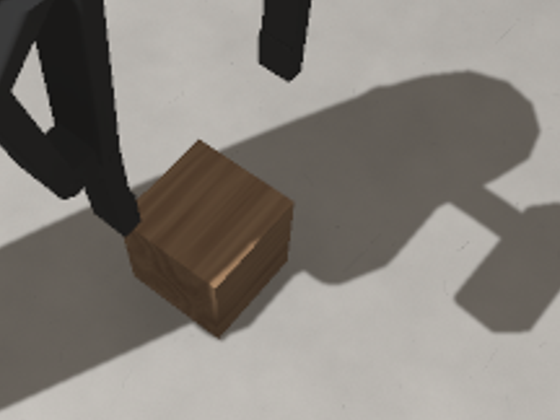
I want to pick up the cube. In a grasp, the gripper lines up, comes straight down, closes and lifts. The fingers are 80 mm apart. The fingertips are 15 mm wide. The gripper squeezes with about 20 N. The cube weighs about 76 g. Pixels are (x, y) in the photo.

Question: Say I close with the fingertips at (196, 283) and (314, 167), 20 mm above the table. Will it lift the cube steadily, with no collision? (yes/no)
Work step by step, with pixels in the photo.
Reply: Way in: a finger hits the cube at (206, 260).
Answer: no
